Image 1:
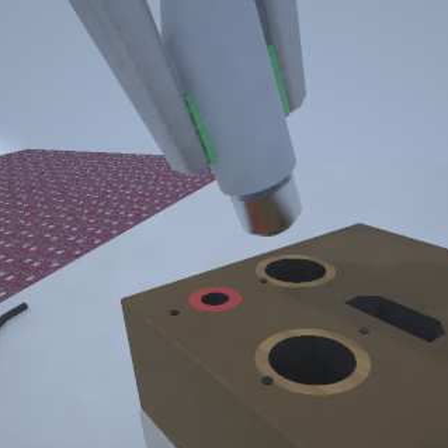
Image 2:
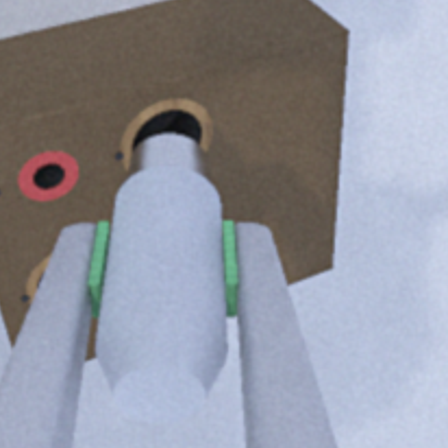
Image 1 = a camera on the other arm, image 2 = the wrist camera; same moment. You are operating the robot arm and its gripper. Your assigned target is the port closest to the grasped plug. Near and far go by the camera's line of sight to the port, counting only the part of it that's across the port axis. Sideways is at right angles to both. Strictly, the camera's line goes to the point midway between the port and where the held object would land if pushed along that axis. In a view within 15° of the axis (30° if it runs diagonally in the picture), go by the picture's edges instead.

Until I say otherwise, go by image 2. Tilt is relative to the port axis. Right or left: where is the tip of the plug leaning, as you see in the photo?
right
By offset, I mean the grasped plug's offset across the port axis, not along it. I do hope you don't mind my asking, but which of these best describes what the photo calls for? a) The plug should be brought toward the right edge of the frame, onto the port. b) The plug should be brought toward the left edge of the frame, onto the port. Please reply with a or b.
a
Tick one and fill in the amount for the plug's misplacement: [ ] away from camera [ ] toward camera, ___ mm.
Toward camera, 5.9 mm
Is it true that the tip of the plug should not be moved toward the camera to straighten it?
No
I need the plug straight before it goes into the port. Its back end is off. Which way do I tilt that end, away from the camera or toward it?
Away from the camera.
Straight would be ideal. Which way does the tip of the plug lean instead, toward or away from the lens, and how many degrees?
Away from the lens, 10°
